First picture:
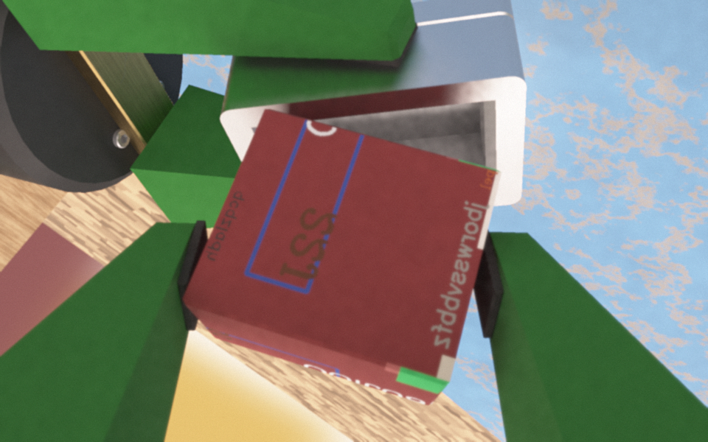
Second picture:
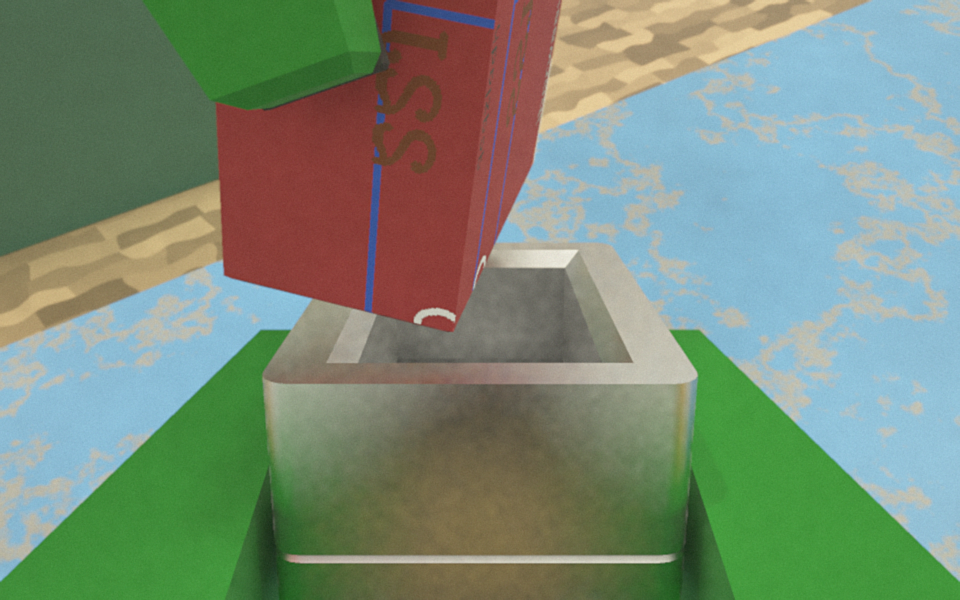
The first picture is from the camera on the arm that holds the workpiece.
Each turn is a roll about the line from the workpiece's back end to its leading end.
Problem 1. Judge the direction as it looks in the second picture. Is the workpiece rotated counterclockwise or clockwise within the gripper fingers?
counterclockwise
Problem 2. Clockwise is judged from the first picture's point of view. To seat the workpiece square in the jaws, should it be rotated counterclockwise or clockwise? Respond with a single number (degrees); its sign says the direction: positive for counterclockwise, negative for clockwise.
-2
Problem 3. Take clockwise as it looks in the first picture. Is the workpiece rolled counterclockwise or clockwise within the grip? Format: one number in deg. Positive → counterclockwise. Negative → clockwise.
2
